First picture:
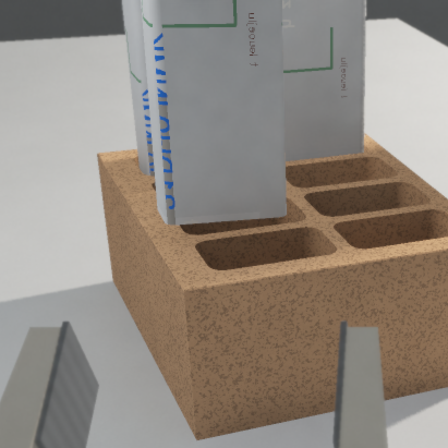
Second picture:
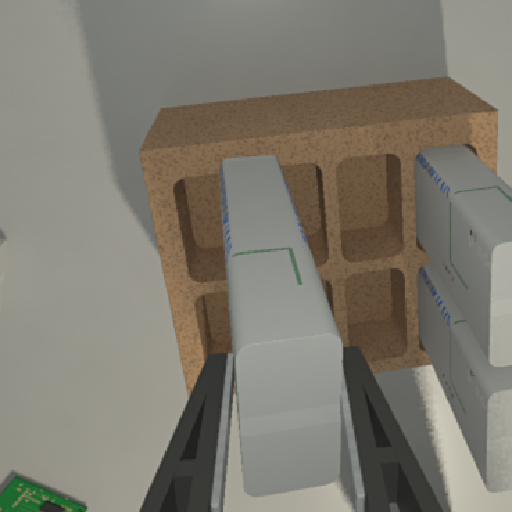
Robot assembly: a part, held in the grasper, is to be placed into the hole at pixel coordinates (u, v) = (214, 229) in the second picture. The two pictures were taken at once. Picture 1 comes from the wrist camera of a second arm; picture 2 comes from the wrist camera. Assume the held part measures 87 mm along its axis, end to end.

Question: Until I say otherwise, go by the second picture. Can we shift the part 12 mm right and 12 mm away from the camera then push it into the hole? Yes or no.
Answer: No. That move goes the wrong way. Tilt the part's rear end 4° left, pivoting on its tip. Roll it 4° counterclockwise, as seen from its rear end. Shift the part 12 mm left and 12 mm away from the camera. Then push it straight in.
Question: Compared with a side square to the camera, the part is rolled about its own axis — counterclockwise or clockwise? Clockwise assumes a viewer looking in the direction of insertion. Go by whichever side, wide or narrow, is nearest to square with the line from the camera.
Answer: Clockwise
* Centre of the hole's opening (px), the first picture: (266, 247)
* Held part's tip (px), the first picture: (222, 211)
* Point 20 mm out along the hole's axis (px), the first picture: (264, 185)
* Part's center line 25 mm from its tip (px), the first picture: (218, 130)
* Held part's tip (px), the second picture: (251, 209)
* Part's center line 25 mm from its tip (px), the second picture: (259, 249)
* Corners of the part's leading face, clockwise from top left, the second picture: (218, 158), (279, 154), (282, 255), (225, 261)
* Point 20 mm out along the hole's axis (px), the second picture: (211, 259)
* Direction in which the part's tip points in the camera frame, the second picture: [-0.19, -0.35, 0.92]
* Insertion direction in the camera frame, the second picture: [-0.12, -0.33, 0.94]
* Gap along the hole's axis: 8 mm
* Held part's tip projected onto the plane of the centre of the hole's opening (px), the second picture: (251, 199)
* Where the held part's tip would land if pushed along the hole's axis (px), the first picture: (223, 234)
